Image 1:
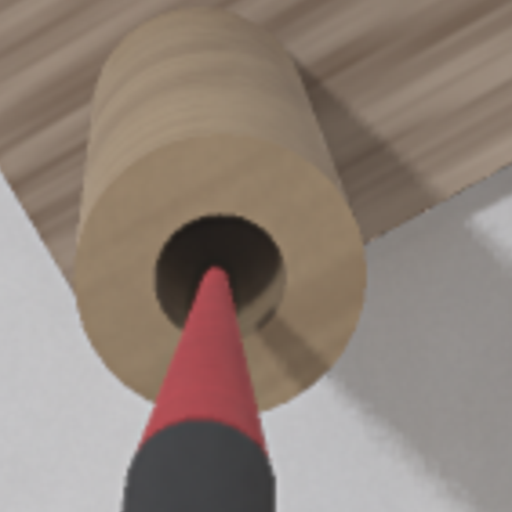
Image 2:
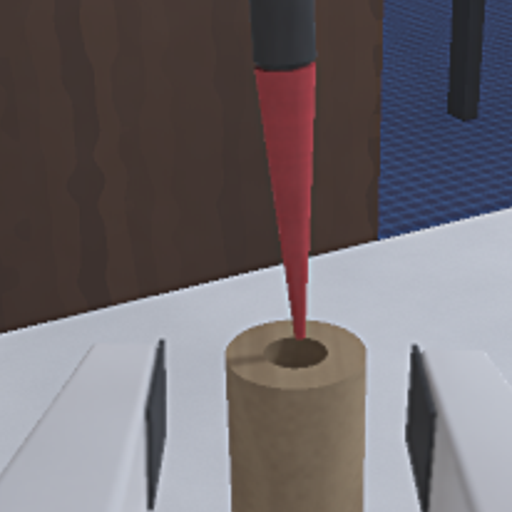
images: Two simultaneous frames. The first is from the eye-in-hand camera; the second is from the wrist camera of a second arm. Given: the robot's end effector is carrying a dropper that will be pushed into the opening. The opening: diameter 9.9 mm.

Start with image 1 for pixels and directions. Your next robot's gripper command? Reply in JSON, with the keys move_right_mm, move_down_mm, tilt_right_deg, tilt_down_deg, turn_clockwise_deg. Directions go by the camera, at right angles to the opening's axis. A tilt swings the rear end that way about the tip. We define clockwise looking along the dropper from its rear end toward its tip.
{"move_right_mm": 0.4, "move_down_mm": 0.5, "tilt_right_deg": 3, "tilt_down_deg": -4, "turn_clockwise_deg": 0}
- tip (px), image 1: (215, 279)
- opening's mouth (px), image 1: (220, 278)
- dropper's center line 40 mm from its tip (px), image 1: (201, 475)
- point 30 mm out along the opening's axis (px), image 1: (233, 383)
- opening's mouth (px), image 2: (295, 352)
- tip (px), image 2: (300, 336)
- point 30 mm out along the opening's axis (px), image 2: (293, 168)
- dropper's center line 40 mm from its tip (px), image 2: (285, 76)
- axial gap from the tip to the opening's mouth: 2.7 mm
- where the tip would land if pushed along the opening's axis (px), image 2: (300, 352)
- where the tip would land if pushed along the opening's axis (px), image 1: (214, 271)
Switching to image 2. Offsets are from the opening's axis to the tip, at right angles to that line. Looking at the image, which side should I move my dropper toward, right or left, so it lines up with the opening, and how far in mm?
Left, 0.7 mm
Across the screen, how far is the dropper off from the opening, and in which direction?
0.7 mm to the right
